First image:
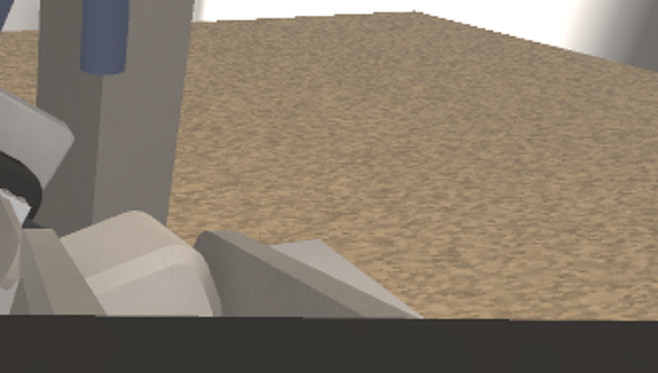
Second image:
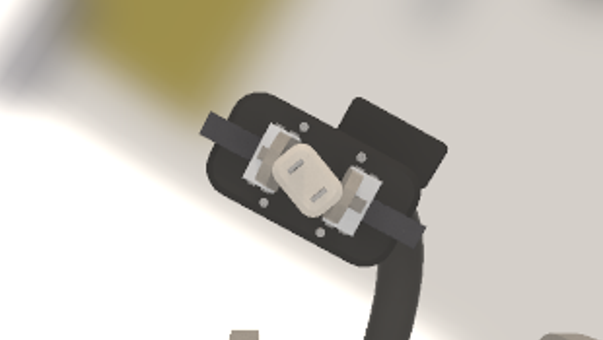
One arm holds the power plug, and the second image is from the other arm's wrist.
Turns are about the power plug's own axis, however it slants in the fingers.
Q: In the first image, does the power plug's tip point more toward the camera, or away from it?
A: away
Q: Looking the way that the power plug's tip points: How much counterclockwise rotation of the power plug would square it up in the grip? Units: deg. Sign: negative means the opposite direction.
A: -22
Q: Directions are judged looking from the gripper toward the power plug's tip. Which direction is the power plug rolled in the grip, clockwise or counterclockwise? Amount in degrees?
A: 22° counterclockwise
